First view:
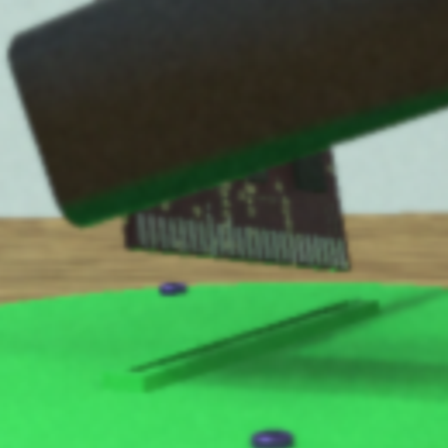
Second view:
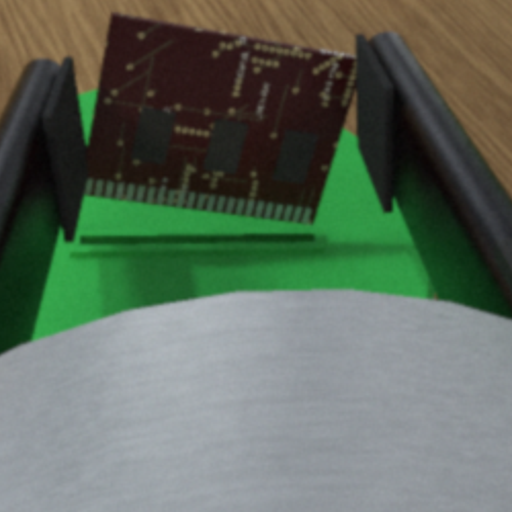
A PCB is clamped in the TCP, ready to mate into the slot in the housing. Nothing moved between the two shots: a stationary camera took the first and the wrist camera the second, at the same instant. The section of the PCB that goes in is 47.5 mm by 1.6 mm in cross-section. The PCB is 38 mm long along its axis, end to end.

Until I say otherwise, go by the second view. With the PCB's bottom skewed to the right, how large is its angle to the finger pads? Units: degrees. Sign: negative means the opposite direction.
-17
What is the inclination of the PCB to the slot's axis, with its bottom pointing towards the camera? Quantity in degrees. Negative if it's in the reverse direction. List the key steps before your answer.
If it were straight, the PCB would be seen about 43° from end-on
It's seen about 58° from end-on
Its rear end leans 58 - 43 = 15° further from the camera, so its bottom points nearer to the camera
Final answer: 15
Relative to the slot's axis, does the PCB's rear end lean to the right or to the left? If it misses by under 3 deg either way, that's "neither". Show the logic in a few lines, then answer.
Bottom at (199, 208)
30 mm back along its center line: (232, 74)
If it were straight, that would be at (201, 92)
The difference has a component of 31.7 px to the right
At about 5.51 px/mm, that's 31.7 / 5.51 = 5.8 mm
Its rear end leans asin(5.8 / 30) = 11° that way, so its bottom points to the left
Final answer: Right
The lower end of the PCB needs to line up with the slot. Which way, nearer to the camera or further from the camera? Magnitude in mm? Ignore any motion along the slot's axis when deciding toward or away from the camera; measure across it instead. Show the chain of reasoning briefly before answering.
The second view: bottom at (199, 208), slot at (199, 238)
The first view: bottom at (247, 261), slot at (251, 333)
Let g be the gap along the axis, d the offset away from the second view's camera, and s the offset to the right in the second view
s ≈ 0.0 mm
In the second view it looks 5.9 mm out along the axis: 0.66 g + 0.75 d = 5.9
In the first view it looks 8.7 mm out along the axis: 0.98 g + 0.11 d + 0.15 s = 8.7
Solving: g = 8.9 mm, d = 0.1 mm
Final answer: Nearer, 0.1 mm
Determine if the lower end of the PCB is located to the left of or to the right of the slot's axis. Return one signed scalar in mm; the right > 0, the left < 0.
0.0
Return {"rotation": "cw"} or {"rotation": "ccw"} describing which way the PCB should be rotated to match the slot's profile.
{"rotation": "cw"}
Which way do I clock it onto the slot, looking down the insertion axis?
Clockwise
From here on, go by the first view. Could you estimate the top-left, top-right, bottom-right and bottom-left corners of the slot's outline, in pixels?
(123, 370), (345, 300), (361, 301), (140, 372)
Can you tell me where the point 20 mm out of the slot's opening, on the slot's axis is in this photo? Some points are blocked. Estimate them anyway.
(242, 170)
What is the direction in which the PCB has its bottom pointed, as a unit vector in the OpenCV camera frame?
[0.12, 0.95, -0.30]
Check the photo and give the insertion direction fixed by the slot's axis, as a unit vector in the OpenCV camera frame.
[0.05, 1.00, 0.01]
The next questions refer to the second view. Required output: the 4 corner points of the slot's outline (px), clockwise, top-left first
(80, 235), (314, 233), (315, 241), (79, 244)
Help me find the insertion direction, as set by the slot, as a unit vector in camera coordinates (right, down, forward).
[-0.07, 0.77, 0.64]
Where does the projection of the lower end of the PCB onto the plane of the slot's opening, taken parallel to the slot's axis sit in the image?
(199, 238)
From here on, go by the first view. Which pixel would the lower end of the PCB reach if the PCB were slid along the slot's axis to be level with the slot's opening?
(250, 333)
